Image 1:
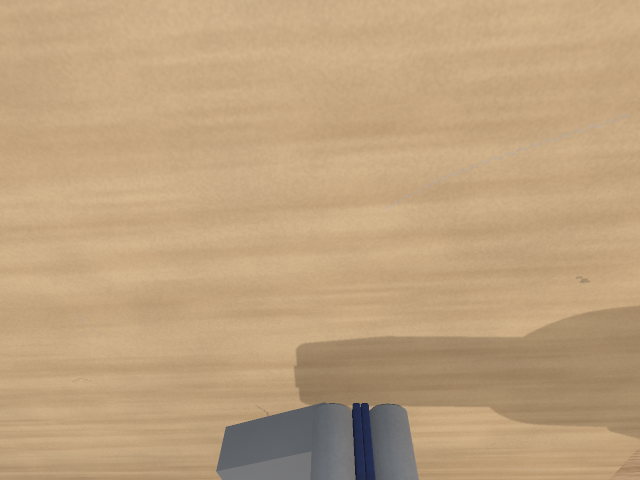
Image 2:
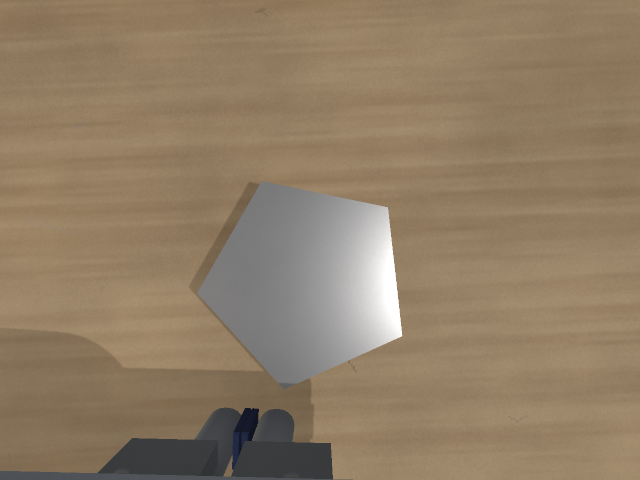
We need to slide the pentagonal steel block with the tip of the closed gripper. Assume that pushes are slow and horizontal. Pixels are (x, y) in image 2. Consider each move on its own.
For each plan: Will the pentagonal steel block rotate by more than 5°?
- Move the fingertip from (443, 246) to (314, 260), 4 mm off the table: Yes
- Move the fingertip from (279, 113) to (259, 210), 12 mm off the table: Yes
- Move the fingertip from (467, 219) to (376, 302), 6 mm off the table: Yes
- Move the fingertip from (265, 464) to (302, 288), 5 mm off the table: No
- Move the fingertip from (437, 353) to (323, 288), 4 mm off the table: No
